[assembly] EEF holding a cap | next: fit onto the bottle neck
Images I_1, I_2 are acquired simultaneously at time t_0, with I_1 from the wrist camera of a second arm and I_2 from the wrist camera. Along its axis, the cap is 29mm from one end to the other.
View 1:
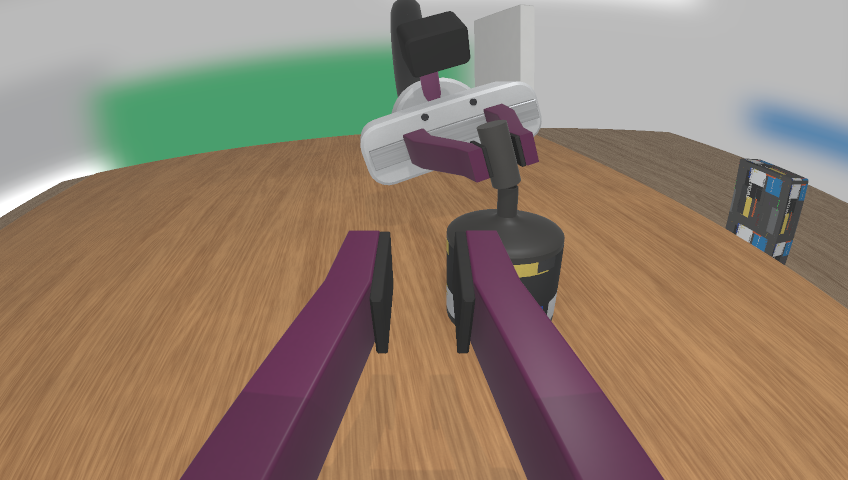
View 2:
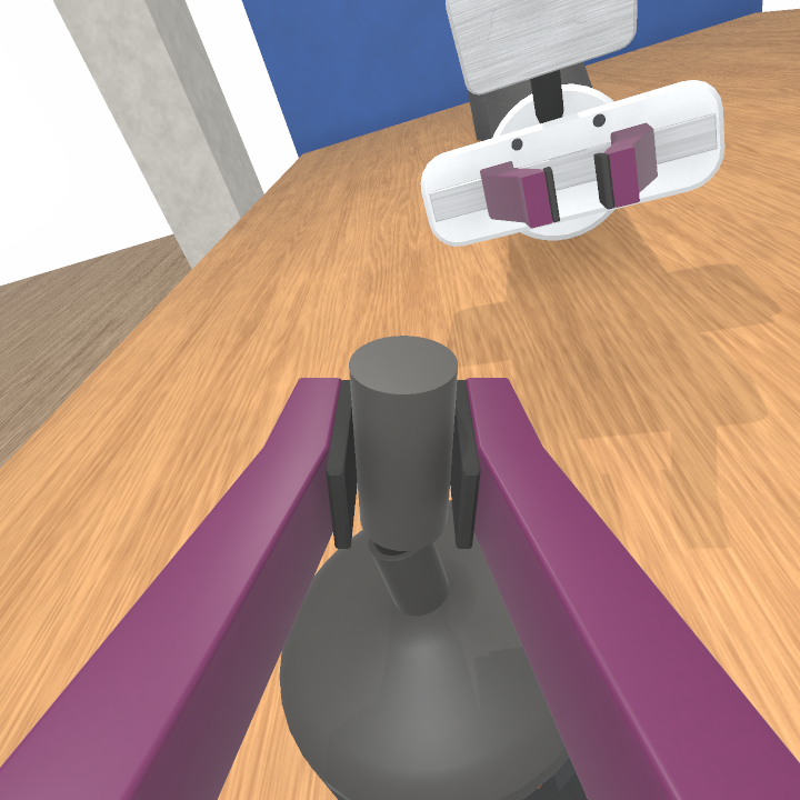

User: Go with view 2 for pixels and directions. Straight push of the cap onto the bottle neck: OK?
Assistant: Not yet. Swing the cap's tail end 14 deg to the left and 7 deg further from the camera, pivoting on its leading end. Move the cap 2 mm to the left and 1 mm nearer to the camera. Then slide it straight on.
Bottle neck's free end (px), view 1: (508, 186)
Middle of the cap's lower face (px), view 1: (506, 183)
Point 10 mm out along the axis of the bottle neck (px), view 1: (509, 165)
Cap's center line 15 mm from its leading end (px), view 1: (499, 153)
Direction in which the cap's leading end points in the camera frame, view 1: [0.30, 0.86, 0.40]
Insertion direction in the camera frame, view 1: [0.03, 0.91, 0.42]
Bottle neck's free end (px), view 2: (397, 534)
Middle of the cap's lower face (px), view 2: (403, 516)
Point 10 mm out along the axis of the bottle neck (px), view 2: (379, 490)
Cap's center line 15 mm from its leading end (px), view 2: (403, 446)
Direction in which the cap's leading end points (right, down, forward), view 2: [0.00, 0.82, 0.58]
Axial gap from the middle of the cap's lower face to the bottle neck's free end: 2 mm
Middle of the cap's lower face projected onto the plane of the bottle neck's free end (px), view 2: (407, 524)
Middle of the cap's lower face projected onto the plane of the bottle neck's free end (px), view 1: (506, 187)
